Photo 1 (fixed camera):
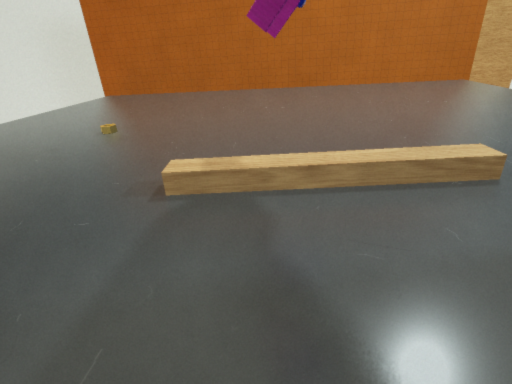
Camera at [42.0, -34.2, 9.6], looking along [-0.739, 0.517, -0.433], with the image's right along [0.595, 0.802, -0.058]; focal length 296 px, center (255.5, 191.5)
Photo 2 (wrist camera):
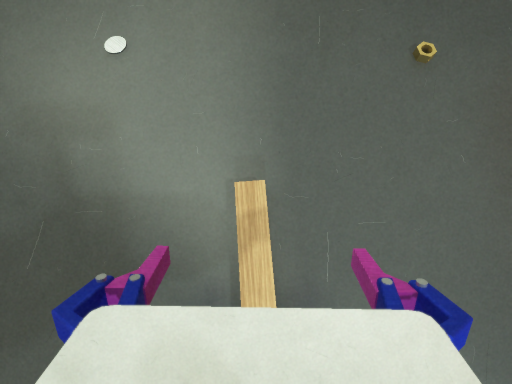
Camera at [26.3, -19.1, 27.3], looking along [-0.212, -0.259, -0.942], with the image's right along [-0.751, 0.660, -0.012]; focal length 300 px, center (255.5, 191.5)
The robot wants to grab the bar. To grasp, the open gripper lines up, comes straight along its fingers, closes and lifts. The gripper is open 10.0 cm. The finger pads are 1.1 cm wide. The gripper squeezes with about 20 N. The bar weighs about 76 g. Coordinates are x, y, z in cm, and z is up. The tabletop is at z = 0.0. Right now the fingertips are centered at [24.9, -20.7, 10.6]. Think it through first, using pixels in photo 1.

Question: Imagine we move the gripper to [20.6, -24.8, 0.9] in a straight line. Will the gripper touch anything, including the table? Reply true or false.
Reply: Path of the gripper's tip: [264, 30] to [198, 169]
Height above the table: 10.6 cm to 0.9 cm
Nothing is in the way.
Answer: false
